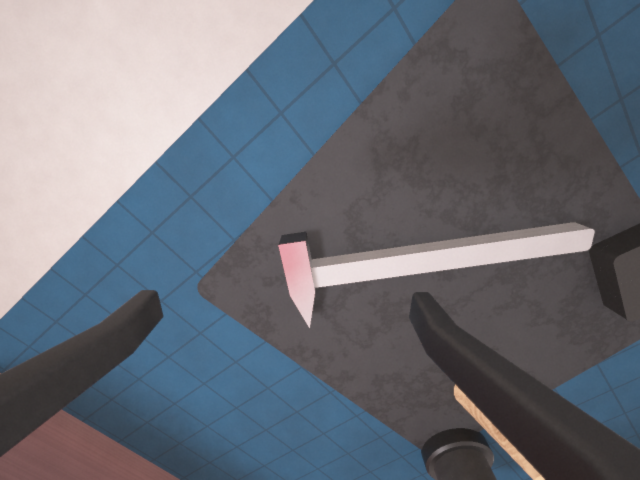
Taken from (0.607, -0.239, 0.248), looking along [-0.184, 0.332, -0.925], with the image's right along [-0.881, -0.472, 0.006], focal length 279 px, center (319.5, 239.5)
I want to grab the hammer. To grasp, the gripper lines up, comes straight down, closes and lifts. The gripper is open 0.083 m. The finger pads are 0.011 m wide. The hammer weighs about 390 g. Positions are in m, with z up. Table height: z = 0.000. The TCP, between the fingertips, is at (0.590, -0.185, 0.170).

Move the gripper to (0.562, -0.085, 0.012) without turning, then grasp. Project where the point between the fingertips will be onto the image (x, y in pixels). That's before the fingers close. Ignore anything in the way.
(284, 295)

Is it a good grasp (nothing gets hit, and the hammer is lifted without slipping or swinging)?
Yes.

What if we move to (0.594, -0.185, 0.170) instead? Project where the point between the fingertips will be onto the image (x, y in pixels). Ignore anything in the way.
(274, 300)

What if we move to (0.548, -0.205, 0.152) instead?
(408, 281)
